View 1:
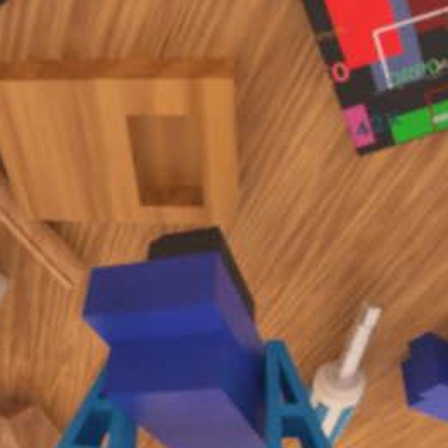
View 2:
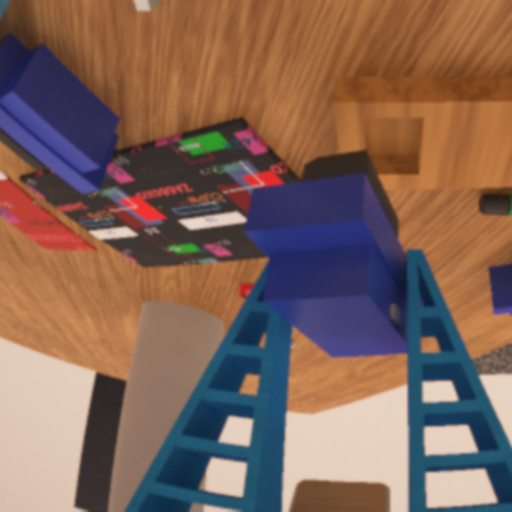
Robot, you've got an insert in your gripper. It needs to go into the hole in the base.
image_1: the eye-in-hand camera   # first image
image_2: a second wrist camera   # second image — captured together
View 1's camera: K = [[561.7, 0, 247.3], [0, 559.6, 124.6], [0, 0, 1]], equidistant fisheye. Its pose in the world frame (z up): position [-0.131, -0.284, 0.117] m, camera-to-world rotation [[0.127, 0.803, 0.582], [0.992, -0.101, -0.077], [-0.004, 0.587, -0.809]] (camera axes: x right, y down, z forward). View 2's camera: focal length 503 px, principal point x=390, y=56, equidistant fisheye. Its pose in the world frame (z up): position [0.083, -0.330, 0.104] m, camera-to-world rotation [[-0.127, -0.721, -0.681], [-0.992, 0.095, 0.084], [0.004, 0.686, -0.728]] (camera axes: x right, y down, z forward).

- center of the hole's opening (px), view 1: x=166, y=163
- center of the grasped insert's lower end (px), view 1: x=206, y=259
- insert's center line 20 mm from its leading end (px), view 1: x=202, y=331
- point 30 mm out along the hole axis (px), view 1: x=151, y=254
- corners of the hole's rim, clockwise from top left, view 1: x=125, y=114, x=197, y=114, x=203, y=207, x=140, y=206
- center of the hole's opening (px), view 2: x=393, y=148
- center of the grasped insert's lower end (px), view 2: x=355, y=178
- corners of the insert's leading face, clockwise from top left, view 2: x=318, y=156, x=365, y=149, x=388, y=198, x=345, y=204
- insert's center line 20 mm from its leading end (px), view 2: x=351, y=243
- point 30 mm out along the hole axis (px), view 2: x=394, y=234
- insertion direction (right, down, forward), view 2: [0.00, -0.69, 0.73]
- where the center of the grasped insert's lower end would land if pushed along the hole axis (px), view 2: x=357, y=122
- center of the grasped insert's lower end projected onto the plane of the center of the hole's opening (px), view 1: x=211, y=202
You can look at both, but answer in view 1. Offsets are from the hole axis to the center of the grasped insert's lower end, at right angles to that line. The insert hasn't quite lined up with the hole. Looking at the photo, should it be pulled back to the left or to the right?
It should be pulled back to the left.
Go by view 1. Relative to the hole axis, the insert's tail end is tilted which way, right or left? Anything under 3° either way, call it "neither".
neither
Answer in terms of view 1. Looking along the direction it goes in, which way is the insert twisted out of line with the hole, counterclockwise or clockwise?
It's twisted 15° counterclockwise out of line.
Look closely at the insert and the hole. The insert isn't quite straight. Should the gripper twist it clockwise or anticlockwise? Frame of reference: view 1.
clockwise
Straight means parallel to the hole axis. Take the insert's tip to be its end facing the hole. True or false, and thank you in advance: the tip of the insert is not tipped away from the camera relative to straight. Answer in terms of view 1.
True
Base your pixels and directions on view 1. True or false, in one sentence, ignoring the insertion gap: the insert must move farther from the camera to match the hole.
False, it must not move farther from the camera.
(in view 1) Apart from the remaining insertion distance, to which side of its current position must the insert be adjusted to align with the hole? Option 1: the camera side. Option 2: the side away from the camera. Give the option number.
1
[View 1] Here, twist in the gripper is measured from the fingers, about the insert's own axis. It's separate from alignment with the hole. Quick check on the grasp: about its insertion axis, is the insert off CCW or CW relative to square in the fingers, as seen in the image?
CCW
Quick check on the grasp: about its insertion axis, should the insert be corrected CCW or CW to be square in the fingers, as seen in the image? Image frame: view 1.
CW
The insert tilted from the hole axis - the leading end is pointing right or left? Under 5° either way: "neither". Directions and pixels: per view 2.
neither
